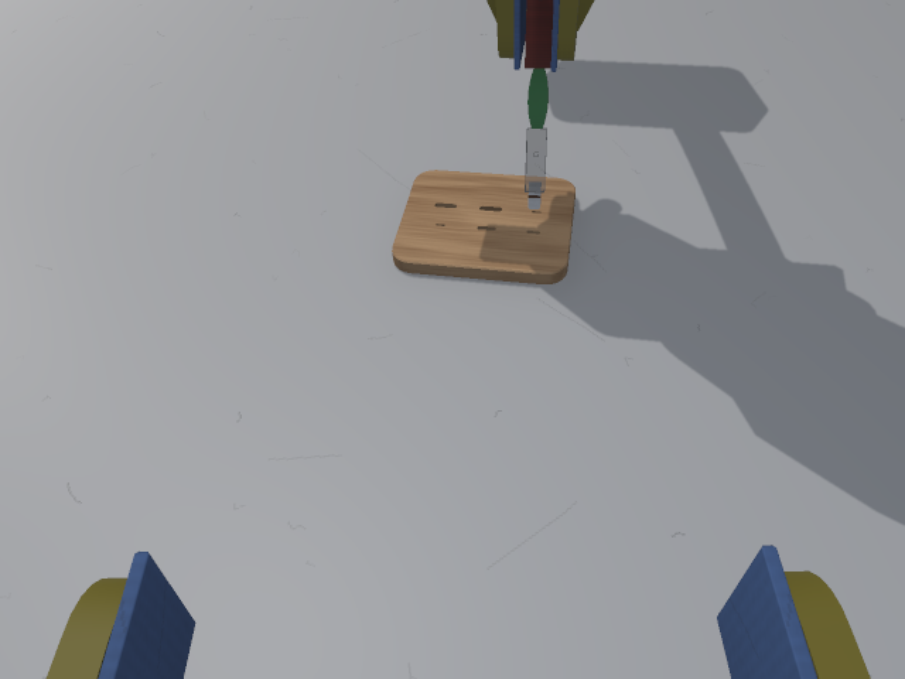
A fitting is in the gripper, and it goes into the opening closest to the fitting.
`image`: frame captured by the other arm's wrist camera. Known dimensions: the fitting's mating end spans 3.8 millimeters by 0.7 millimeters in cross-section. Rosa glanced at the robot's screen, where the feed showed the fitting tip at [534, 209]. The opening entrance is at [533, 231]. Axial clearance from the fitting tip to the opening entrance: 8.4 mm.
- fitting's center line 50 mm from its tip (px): [540, 33]
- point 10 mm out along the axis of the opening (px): [534, 207]
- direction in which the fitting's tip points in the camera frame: [0.00, 0.94, 0.34]
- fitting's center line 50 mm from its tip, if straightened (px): [540, 57]
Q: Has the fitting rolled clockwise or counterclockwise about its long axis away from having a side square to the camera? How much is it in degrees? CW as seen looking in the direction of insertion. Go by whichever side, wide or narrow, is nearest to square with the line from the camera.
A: Can't tell exactly from this view: somewhere between 18 degrees clockwise and 23 degrees counterclockwise. I'd look again from closer, or from another side.
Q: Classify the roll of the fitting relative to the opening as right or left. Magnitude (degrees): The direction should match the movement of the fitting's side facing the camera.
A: Can't tell exactly from this view: probably between 34 degrees left and 7 degrees right. A closer look or another angle would help.
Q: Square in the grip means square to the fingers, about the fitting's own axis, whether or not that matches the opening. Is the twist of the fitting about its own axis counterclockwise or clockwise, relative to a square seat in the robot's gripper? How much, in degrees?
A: Can't tell exactly from this view: probably between 34 degrees clockwise and 8 degrees counterclockwise. A closer look or another angle would help.
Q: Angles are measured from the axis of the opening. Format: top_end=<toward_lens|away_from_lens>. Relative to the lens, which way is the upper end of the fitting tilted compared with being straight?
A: top_end=away_from_lens
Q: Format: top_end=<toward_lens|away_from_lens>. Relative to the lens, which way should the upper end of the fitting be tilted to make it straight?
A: top_end=toward_lens
